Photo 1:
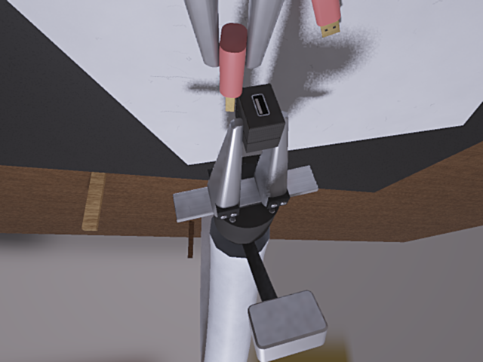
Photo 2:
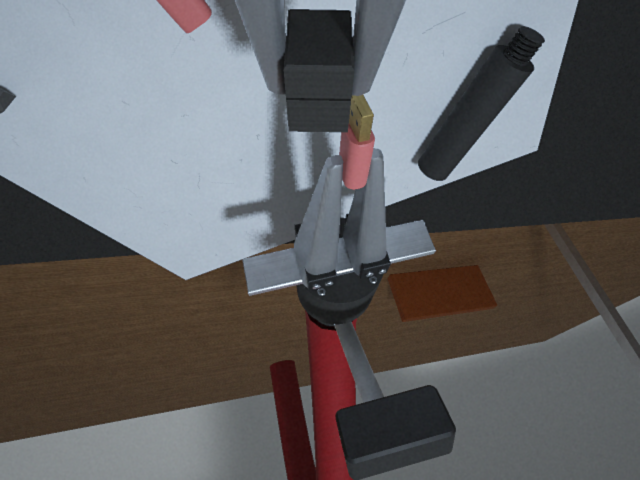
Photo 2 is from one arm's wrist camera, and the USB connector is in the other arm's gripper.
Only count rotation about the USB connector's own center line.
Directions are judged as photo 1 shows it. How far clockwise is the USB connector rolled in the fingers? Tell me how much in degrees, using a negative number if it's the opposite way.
3

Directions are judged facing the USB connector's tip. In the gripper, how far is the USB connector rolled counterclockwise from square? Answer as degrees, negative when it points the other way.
3

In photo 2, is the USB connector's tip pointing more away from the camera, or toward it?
toward

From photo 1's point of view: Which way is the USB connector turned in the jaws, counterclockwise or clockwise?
clockwise
